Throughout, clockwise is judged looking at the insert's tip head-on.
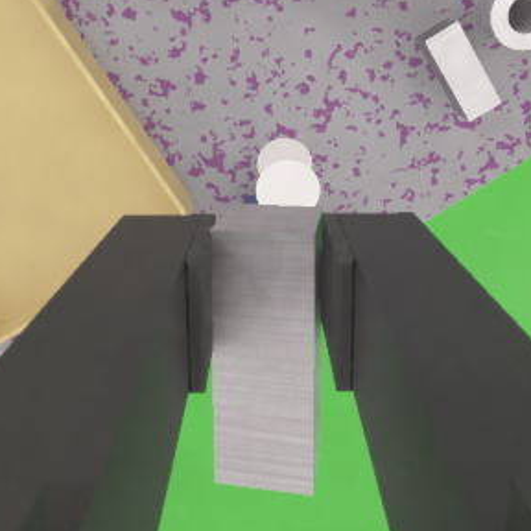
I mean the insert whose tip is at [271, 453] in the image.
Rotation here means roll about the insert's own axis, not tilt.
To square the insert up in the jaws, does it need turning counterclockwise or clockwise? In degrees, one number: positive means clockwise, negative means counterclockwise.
+11
